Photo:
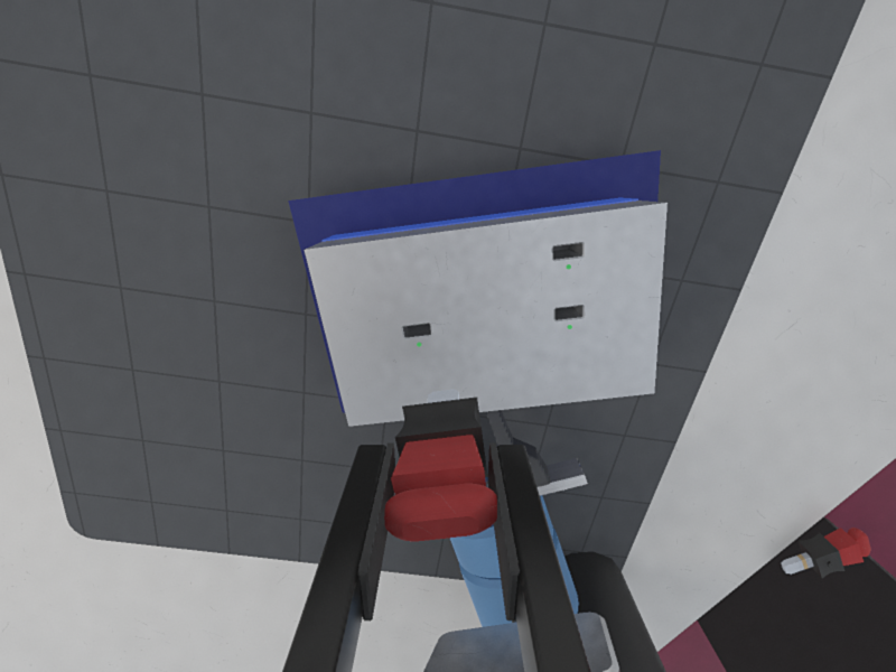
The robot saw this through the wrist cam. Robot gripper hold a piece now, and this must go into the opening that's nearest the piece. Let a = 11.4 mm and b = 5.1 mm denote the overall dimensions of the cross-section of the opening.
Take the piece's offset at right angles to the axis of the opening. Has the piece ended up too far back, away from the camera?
Yes
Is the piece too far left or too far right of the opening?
right
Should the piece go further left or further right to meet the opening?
left
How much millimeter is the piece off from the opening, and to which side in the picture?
12.9 mm to the right
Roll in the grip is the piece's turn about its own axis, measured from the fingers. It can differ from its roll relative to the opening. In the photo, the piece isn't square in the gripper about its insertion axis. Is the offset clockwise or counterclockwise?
Counterclockwise
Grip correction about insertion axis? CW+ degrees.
+8°
